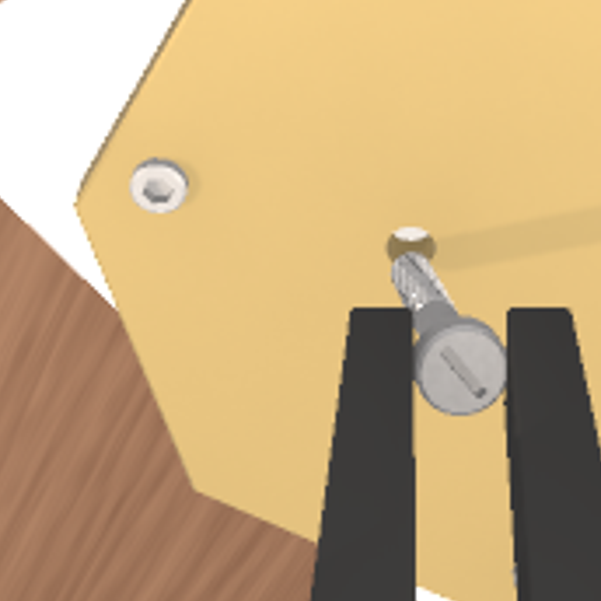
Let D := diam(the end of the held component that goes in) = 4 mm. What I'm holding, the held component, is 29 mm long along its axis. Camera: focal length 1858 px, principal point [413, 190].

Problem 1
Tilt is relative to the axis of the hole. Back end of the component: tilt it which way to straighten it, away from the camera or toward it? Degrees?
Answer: Away from the camera, 18.1°

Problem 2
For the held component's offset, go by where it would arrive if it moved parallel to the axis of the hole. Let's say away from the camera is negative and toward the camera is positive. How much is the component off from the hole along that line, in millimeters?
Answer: -0.7 mm

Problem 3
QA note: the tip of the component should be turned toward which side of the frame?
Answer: Right
